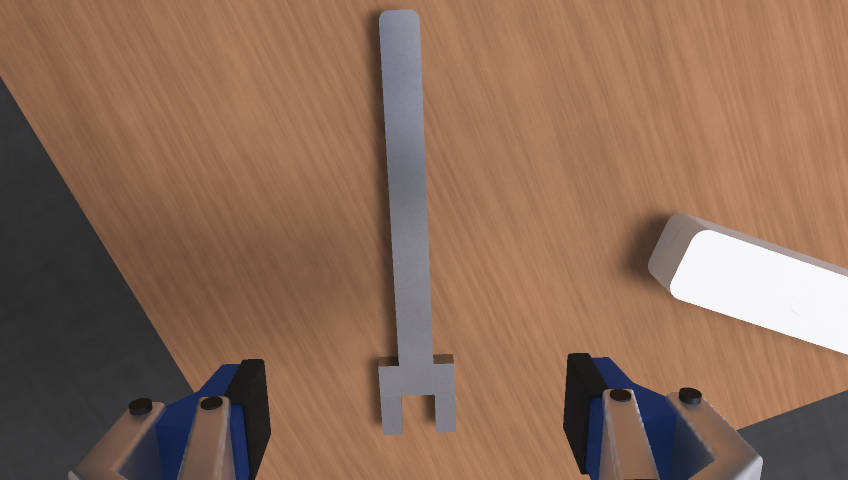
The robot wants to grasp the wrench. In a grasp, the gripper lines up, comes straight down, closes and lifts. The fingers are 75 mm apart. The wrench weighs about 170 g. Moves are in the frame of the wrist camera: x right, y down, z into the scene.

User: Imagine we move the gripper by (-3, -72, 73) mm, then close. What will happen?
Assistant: It's held firmly, and lifts cleanly.
